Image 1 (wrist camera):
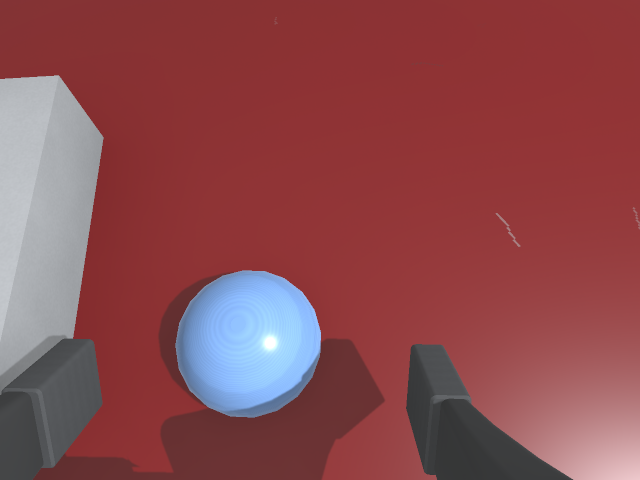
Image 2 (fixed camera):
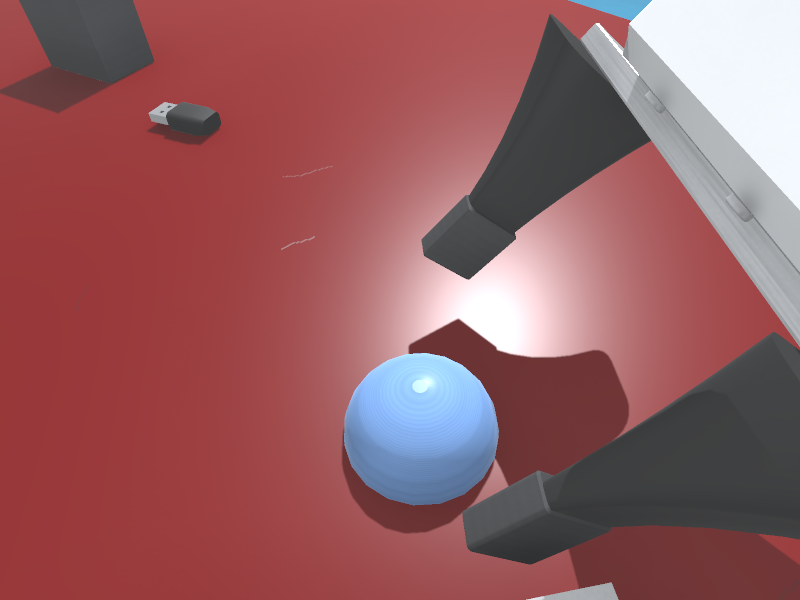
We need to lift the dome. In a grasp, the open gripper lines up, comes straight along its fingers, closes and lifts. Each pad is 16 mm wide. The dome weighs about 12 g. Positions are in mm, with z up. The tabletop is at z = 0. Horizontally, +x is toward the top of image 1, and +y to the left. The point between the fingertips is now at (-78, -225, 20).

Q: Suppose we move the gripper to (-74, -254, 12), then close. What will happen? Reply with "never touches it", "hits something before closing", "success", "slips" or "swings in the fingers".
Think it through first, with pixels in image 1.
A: Open fingertips: (223, 360) and (509, 365)
Their height above the table: 12 mm
Way in: a finger hits the dome at (216, 375).
Answer: hits something before closing

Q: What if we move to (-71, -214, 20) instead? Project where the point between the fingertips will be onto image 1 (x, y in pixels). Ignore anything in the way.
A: (209, 346)
